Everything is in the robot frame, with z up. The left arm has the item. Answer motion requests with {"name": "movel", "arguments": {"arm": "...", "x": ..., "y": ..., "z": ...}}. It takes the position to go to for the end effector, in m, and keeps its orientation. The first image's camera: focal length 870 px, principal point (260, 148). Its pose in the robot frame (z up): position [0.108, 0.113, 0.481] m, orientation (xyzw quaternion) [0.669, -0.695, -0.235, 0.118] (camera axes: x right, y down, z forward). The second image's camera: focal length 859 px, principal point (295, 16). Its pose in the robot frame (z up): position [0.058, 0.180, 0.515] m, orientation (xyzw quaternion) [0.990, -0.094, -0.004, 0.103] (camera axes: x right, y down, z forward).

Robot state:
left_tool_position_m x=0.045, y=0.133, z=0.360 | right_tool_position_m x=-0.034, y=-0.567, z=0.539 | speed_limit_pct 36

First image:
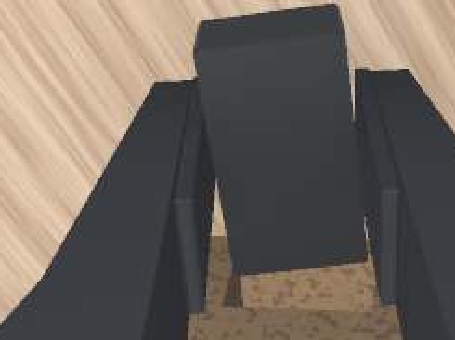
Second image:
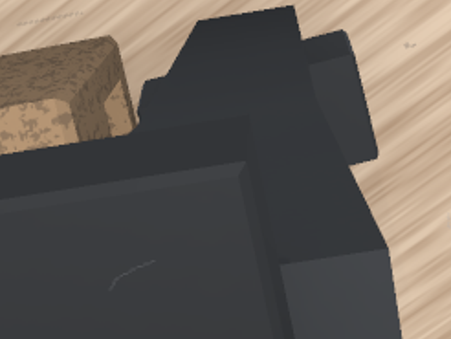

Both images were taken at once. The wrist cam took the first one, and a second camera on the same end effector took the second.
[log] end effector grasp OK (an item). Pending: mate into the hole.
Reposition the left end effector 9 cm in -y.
{"name": "movel", "arguments": {"arm": "left", "x": 0.045, "y": 0.043, "z": 0.360}}
